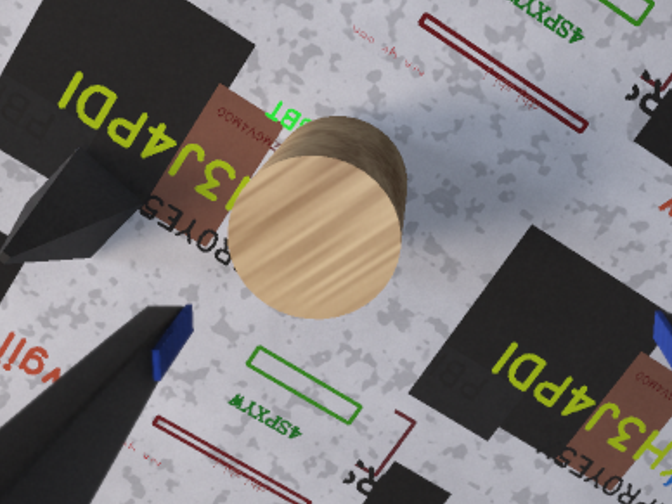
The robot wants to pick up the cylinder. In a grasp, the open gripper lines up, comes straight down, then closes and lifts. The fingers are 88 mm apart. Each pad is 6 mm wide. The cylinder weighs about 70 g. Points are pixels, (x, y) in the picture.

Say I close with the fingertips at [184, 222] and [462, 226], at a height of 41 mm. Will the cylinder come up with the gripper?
Yes.
